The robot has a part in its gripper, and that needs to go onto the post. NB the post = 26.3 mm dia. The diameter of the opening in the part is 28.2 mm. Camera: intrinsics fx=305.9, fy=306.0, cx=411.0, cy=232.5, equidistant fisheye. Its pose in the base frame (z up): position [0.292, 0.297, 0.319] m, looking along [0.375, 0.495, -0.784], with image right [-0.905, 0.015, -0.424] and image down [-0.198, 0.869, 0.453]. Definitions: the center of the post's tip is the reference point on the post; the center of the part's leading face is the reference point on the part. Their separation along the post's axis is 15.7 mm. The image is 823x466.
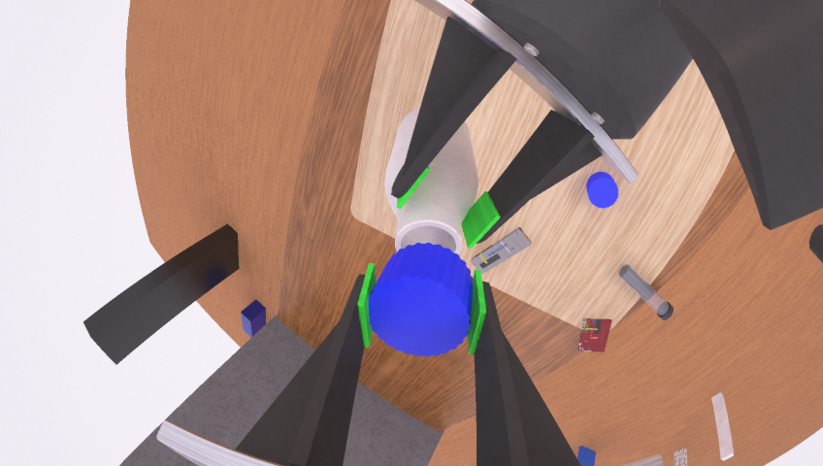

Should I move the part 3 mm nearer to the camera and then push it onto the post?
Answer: Not yet. Tilt the part's rear end 8° to the right and 17° further from the camera, pivoting on its leading end. Then make that move, and slide it straight on.
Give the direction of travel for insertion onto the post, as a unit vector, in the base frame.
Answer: [0.34, -0.23, -0.91]
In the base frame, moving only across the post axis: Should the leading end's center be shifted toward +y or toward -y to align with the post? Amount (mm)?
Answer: -y, 3 mm
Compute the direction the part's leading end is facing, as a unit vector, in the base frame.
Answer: [0.23, 0.08, -0.97]
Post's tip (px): (428, 246)
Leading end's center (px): (427, 283)
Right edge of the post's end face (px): (460, 248)
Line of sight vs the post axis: 45°
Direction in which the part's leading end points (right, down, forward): [0.21, -0.42, 0.88]
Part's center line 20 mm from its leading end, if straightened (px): (424, 332)
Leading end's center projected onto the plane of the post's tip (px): (429, 251)
